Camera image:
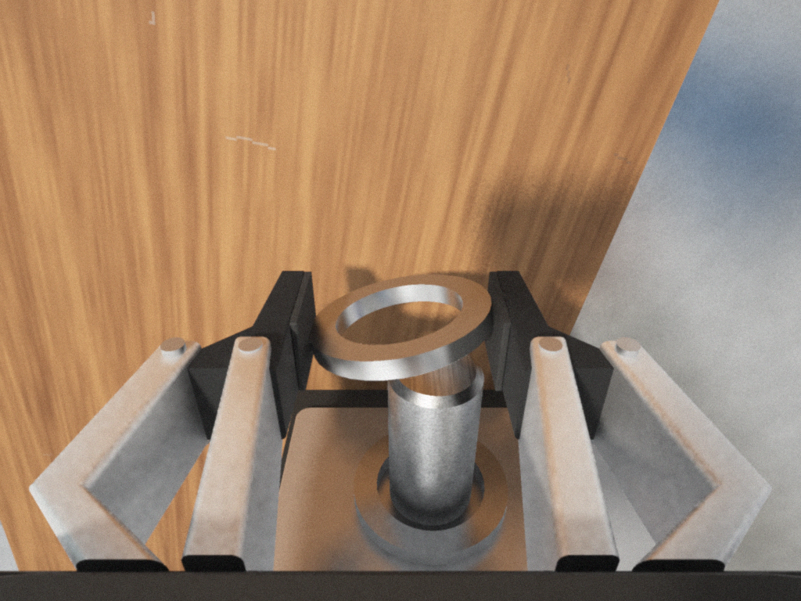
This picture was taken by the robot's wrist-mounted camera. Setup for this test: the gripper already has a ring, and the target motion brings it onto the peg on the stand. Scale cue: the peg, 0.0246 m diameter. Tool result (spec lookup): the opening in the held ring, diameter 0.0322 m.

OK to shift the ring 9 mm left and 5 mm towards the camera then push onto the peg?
No. That move goes the wrong way. Swing the ring's tail end 11° right and 8° towards the camera, pivoting on its leading end. Move the ring 9 mm right and 5 mm towards the camera. Then guide it straight on.
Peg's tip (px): (435,368)
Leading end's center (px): (402,329)
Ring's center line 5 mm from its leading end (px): (398,312)
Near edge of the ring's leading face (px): (395,380)
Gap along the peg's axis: 8 mm
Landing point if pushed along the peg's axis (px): (402,355)
